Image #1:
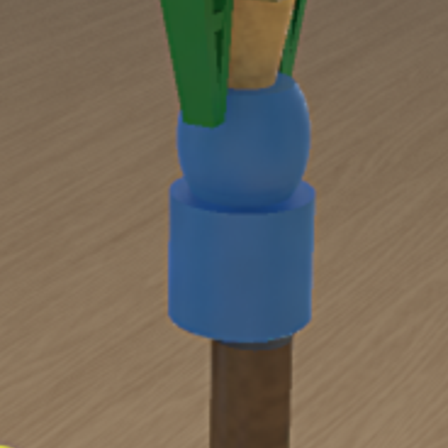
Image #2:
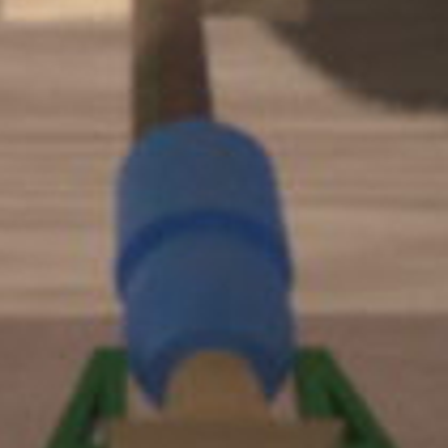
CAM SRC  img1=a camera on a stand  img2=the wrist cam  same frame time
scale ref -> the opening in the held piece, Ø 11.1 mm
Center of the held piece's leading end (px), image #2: (196, 184)
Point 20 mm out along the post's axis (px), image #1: (255, 191)
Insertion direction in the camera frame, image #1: [0.00, 0.96, 0.27]
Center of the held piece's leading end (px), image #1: (239, 315)
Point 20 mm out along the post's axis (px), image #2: (181, 269)

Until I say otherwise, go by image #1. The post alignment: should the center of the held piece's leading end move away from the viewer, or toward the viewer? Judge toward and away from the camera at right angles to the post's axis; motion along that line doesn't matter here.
Away

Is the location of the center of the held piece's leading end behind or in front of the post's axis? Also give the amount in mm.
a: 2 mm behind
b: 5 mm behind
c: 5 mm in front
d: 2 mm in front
d
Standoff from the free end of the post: 3 mm
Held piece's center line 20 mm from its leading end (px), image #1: (242, 170)
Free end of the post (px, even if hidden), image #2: (174, 163)
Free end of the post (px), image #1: (252, 334)
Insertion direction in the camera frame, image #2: [0.00, -0.51, 0.86]
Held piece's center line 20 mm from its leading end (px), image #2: (205, 297)
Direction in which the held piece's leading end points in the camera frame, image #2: [0.00, -0.51, 0.86]

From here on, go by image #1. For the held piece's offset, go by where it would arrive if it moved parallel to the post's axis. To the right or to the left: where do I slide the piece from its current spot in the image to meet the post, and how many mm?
To the right, 2 mm
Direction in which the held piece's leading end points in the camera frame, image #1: [0.00, 0.96, 0.26]
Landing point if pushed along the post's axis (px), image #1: (238, 339)
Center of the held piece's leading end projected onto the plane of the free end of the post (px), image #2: (194, 168)

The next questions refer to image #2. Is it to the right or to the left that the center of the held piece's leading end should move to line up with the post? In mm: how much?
2 mm left

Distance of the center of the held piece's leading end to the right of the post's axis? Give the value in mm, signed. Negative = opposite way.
2
